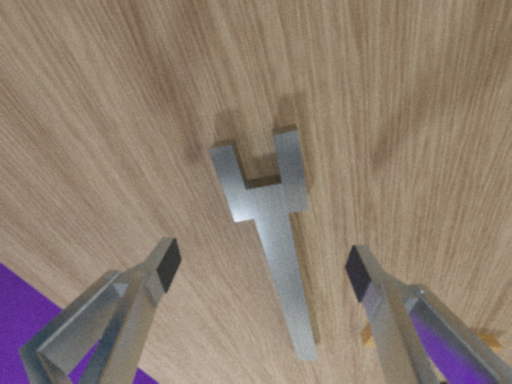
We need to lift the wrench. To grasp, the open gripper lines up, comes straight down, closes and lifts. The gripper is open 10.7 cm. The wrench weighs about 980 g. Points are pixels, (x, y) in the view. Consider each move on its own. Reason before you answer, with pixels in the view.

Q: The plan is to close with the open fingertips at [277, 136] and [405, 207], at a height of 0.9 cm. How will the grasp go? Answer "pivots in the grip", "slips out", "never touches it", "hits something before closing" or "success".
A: Way in: a finger hits the wrench at [280, 133].
Answer: hits something before closing

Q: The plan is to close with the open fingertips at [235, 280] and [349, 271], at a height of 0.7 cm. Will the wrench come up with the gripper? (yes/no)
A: Way in: clear.
The fingers overlap it by 0.7 cm from their tips.
Width at the pads: 2.5 cm
Once gripped, the pads press on it head-on.
Weight: about 980 g
Center of mass: [287, 275], 0.1 cm horizontally from the middle of where it's gripped
The pads can hold that.
Answer: yes
